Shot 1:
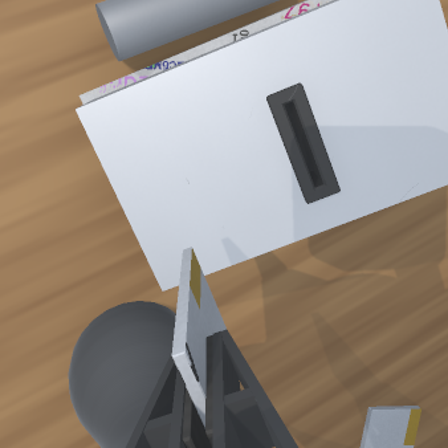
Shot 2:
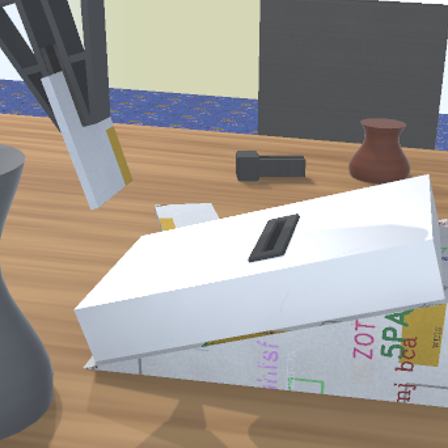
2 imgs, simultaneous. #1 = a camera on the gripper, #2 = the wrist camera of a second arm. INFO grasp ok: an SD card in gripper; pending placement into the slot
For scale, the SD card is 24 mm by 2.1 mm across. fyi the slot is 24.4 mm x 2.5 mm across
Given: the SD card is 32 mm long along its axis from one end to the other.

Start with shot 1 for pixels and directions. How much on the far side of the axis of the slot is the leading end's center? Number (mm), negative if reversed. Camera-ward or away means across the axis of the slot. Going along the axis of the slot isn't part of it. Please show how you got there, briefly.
Shot 1: leading end at [207, 294], slot at [304, 145]
Shot 2: leading end at [113, 194], slot at [274, 234]
Let g be the gap along the axis, d the offset away from shot 1's camera, and s the offset to the right in shot 1
s ≈ -32.8 mm
In shot 1 it looks 10.6 mm out along the axis: 0.33 g + 0.85 d + 0.41 s = 10.6
In shot 2 it looks 21.2 mm out along the axis: 0.96 g - 0.27 d - 0.1 s = 21.2
Solving: g = 24.0 mm, d = 19.0 mm
So: 19.0

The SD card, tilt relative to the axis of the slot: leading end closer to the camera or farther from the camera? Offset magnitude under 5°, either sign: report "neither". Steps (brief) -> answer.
Leading end at [207, 294]
10 mm back along its center line: [207, 324]
If it were straight, that would be at [207, 324]
The difference has a component of 0.0 px closer to the camera
At about 4.52 px/mm, that's 0.0 / 4.52 = 0.0 mm
Its rear end leans asin(0.0 / 10) = 0° that way
So: neither

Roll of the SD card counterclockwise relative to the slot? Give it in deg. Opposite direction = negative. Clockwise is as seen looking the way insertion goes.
-1

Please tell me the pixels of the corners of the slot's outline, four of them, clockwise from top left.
[284, 104], [293, 101], [324, 185], [315, 188]

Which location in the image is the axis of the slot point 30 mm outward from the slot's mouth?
[339, 183]

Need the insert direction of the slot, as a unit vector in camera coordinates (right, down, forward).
[-0.01, -0.21, 0.98]

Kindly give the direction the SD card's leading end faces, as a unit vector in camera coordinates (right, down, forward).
[-0.01, -0.21, 0.98]

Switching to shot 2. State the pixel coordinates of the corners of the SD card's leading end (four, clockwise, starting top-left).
[90, 210], [125, 182], [132, 180], [98, 208]

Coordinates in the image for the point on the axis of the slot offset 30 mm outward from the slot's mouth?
[244, 129]

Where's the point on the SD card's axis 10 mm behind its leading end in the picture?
[99, 157]

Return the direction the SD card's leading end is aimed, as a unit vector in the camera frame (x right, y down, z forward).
[0.25, 0.89, 0.38]

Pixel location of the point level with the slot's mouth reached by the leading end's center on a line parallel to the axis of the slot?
[144, 279]

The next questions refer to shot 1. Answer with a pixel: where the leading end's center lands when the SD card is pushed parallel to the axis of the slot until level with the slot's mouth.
[207, 243]
